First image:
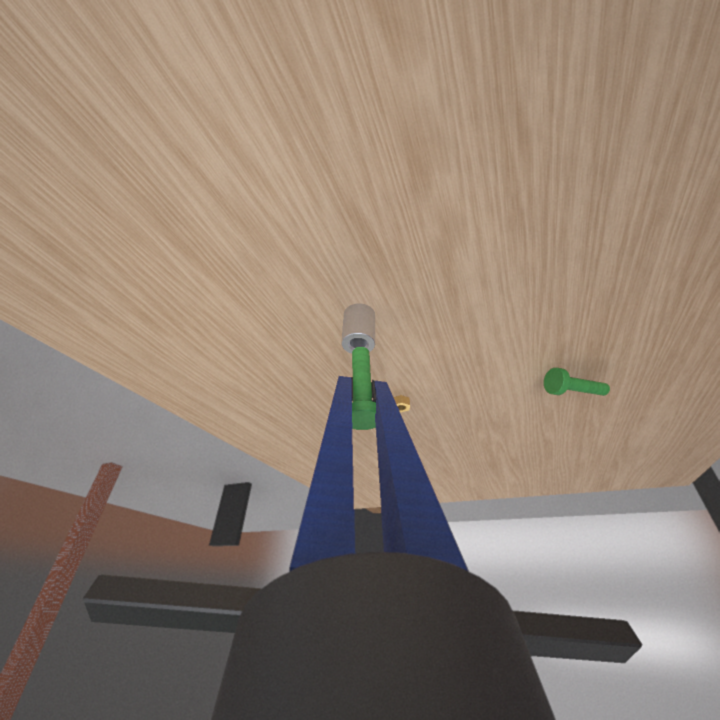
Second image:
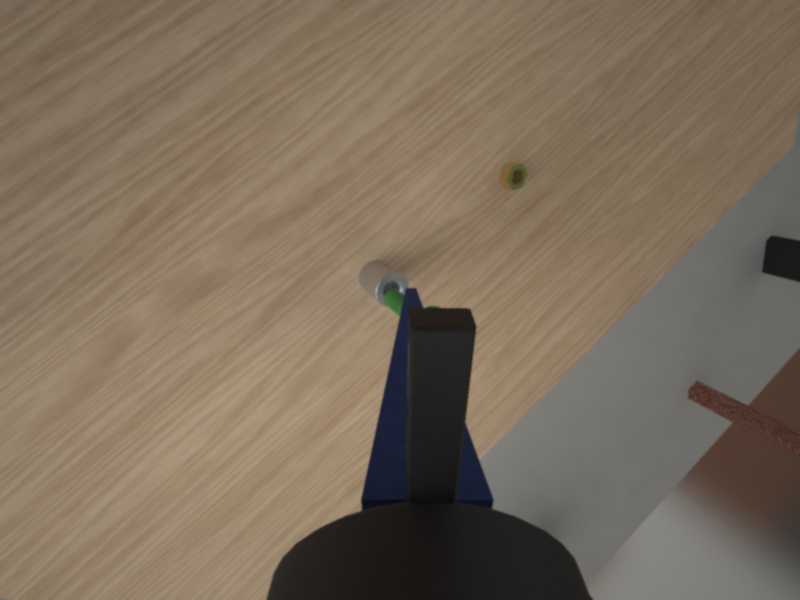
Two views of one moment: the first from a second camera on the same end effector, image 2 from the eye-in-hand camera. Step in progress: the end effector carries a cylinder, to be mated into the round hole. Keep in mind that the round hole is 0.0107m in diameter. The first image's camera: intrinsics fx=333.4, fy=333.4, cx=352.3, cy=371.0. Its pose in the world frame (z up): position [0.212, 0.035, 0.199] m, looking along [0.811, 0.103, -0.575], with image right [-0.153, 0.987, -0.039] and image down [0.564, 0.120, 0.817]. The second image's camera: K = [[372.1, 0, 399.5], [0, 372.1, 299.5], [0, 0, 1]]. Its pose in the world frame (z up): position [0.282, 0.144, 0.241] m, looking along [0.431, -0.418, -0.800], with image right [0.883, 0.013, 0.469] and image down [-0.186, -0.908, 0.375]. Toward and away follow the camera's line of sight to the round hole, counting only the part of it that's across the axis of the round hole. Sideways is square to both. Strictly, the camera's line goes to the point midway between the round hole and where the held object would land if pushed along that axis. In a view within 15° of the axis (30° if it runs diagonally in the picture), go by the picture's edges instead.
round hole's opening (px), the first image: (358, 344)
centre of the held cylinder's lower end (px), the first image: (360, 352)
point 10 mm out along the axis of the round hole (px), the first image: (357, 357)
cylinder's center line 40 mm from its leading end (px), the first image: (362, 410)
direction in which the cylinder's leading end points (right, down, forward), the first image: [-0.01, -0.80, 0.60]
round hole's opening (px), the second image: (392, 290)
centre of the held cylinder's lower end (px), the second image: (392, 297)
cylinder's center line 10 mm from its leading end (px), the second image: (400, 304)
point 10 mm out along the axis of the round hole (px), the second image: (400, 297)
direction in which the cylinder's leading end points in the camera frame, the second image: [-0.43, -0.34, 0.84]
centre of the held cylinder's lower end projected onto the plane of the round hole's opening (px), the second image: (384, 291)
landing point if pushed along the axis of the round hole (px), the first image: (361, 339)
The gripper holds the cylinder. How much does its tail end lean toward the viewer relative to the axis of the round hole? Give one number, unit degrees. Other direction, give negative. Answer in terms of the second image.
4
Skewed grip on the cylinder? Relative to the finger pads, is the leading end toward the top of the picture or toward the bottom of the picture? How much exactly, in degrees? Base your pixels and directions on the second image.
down, 4°
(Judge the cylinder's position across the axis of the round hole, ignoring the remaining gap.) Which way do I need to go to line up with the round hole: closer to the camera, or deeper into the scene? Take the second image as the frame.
Deeper into the scene.
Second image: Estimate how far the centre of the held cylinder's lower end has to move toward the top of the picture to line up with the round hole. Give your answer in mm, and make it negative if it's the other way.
3.3
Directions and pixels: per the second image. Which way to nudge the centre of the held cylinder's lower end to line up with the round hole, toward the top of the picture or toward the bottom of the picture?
up
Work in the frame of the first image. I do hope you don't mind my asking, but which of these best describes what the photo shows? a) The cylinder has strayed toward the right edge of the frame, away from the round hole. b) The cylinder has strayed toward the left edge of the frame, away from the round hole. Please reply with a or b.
a
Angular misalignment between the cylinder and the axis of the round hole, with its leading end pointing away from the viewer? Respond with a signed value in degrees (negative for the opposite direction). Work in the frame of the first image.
2
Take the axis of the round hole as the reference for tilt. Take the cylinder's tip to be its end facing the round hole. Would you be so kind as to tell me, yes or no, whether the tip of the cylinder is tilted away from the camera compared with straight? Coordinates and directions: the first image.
Yes
